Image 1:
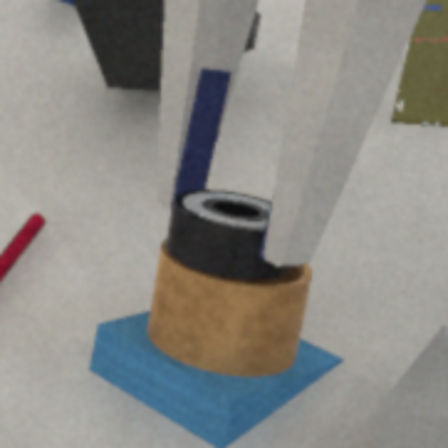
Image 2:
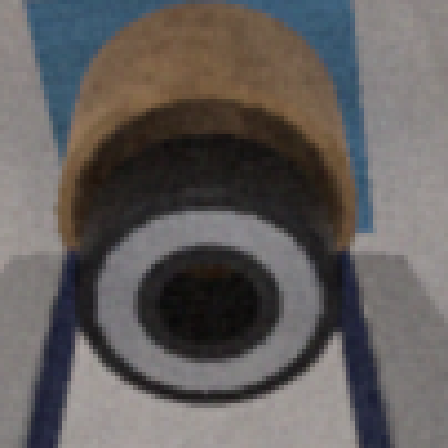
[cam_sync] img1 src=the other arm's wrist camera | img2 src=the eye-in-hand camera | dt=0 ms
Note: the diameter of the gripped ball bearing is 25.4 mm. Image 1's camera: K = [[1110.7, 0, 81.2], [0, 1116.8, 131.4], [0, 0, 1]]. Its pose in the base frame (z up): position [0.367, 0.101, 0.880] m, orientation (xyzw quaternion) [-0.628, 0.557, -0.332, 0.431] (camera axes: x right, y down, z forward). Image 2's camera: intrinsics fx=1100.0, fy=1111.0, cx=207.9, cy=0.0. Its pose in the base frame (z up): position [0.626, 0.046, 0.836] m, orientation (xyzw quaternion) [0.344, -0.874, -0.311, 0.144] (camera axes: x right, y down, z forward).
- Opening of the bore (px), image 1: (236, 257)
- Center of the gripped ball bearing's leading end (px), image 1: (228, 255)
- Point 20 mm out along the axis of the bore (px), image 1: (253, 162)
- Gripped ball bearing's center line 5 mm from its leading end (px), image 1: (232, 232)
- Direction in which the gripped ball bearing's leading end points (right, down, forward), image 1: [-0.14, 0.96, 0.23]
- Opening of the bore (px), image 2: (207, 216)
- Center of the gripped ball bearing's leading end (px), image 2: (208, 240)
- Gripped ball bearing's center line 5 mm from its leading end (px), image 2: (208, 272)
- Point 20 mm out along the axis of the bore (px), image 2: (206, 356)
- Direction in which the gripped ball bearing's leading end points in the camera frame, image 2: [0.00, -0.42, 0.91]
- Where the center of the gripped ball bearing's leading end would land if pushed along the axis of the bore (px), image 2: (208, 236)
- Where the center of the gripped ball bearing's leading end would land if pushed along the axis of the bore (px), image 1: (227, 259)
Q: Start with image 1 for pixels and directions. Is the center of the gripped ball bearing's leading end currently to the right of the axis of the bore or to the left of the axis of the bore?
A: Left
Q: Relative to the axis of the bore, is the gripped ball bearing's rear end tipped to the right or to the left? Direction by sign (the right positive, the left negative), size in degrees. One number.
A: 0
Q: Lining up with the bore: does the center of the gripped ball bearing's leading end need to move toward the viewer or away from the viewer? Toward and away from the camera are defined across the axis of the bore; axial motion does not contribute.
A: Away
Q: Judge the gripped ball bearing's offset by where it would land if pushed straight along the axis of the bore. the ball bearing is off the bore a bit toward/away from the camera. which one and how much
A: toward, 2 mm
